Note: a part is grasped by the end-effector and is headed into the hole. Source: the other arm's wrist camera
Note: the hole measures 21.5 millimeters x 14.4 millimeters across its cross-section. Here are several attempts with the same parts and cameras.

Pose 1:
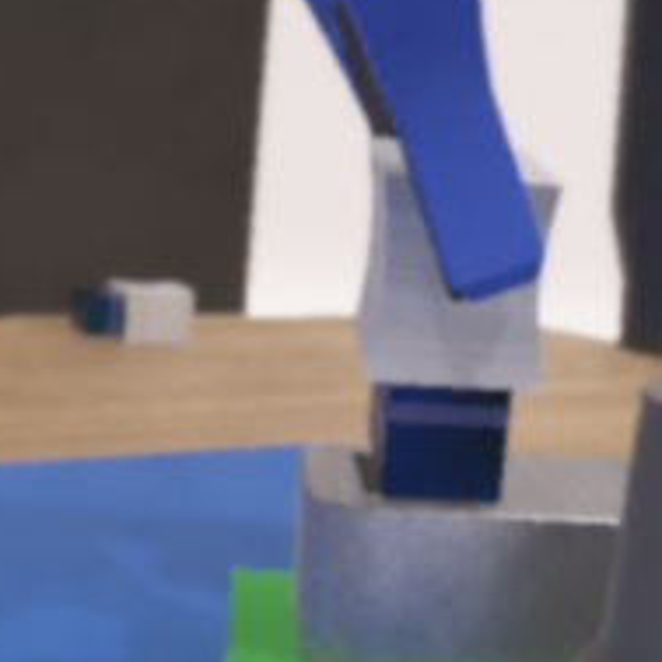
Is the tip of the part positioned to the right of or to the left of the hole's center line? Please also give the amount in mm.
Right, 0.7 mm
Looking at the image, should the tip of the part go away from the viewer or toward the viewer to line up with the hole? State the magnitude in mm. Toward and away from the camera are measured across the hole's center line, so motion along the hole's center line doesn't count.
Away, 6.0 mm
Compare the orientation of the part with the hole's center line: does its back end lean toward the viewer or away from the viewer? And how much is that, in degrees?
Toward, 7.6°

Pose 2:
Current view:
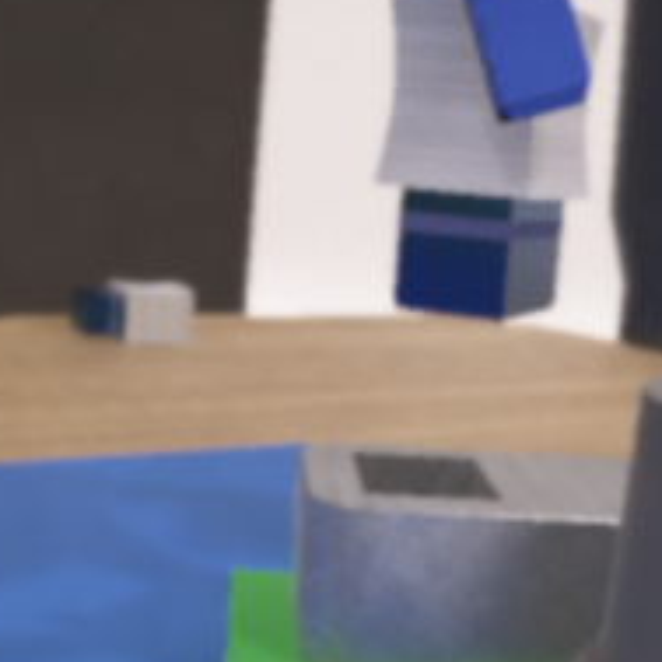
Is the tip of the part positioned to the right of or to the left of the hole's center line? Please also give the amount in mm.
Right, 4.3 mm
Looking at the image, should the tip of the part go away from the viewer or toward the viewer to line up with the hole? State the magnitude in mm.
Toward, 0.7 mm
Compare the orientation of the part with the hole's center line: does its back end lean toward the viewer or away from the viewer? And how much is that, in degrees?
0.0°

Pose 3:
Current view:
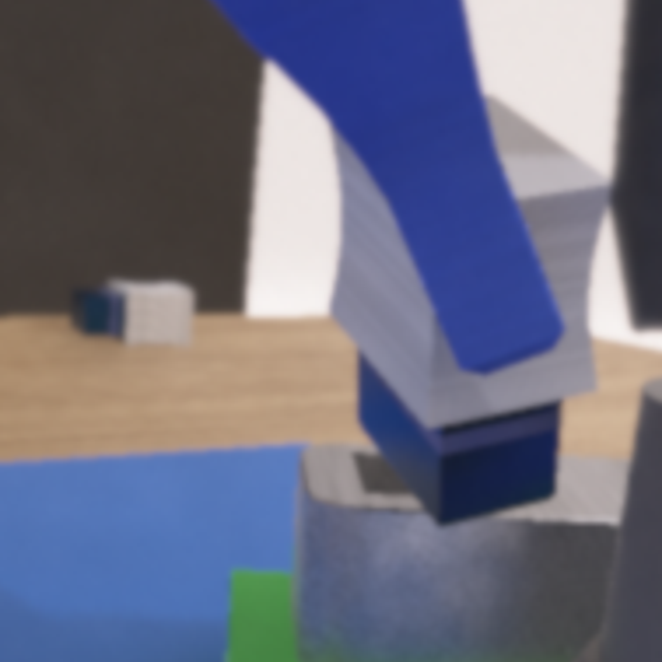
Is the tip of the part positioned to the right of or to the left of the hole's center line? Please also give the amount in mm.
Right, 3.0 mm
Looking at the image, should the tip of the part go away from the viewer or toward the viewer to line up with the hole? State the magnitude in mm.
Away, 18.3 mm
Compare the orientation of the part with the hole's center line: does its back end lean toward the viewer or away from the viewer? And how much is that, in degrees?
Toward, 21.7°

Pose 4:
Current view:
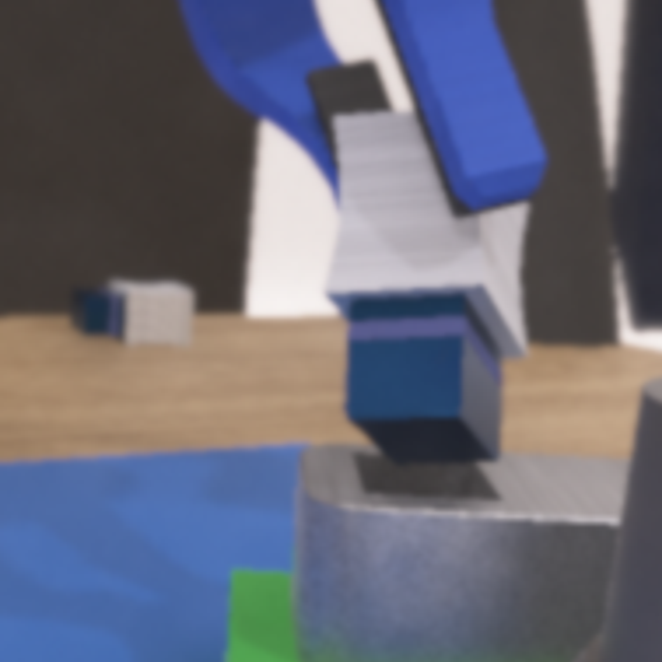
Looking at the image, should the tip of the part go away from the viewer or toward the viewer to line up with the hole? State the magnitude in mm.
Away, 5.8 mm
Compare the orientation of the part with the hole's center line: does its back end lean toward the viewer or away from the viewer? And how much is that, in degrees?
Away, 25.7°

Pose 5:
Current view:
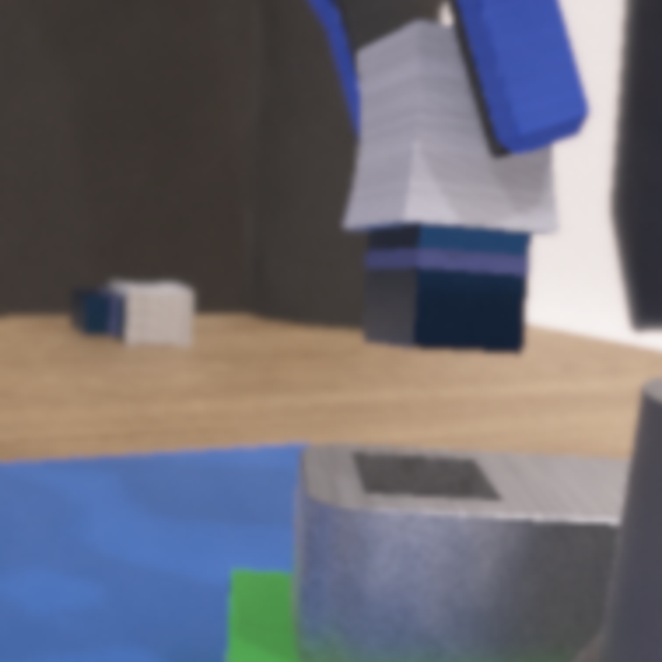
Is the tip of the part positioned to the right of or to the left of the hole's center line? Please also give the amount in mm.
Right, 0.7 mm
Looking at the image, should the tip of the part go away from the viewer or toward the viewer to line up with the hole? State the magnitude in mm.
Toward, 0.3 mm
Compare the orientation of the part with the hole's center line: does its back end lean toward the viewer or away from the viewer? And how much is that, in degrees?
Away, 6.0°

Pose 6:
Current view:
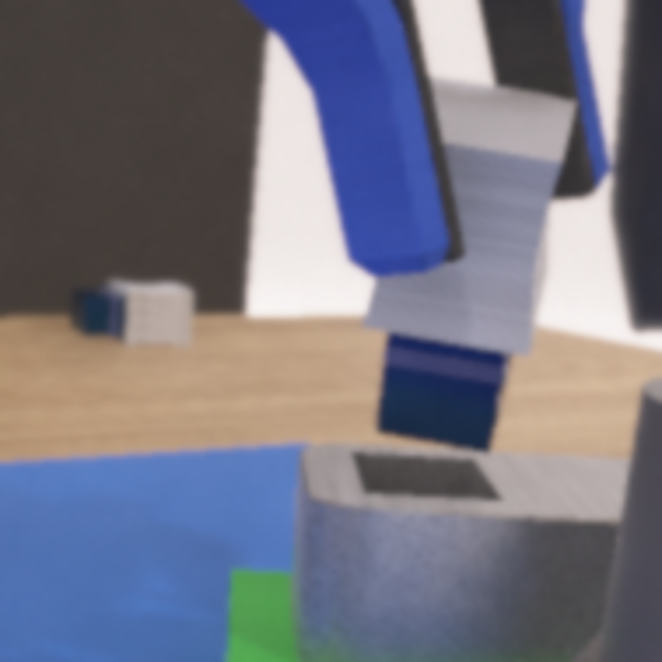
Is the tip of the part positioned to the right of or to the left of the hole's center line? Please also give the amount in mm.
Right, 1.8 mm
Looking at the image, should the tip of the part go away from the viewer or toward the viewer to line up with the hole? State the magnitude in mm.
Toward, 0.4 mm
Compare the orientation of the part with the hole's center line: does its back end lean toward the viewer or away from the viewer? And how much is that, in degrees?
Toward, 17.3°

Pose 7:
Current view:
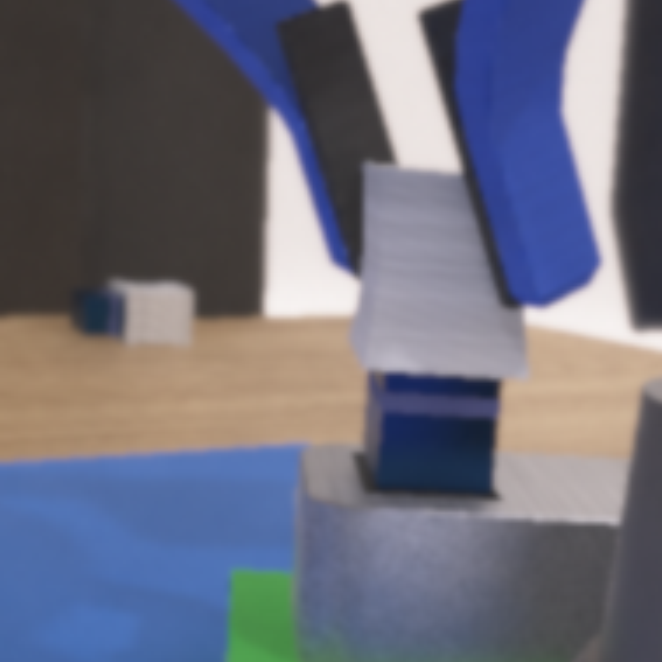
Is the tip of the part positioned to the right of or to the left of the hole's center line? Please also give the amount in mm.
Right, 0.1 mm
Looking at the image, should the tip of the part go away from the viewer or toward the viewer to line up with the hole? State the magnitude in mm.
0.0 mm
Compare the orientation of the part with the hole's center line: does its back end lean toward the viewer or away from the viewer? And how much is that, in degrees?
Toward, 0.1°

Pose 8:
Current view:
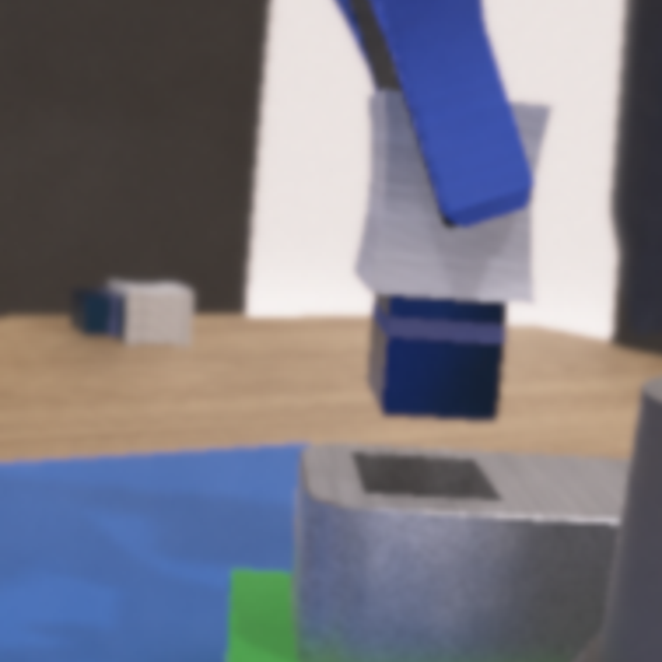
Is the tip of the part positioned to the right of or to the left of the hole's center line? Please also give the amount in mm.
0.0 mm
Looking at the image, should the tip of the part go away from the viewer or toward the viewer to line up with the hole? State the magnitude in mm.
0.0 mm
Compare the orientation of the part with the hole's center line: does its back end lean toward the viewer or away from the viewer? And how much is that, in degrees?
0.0°
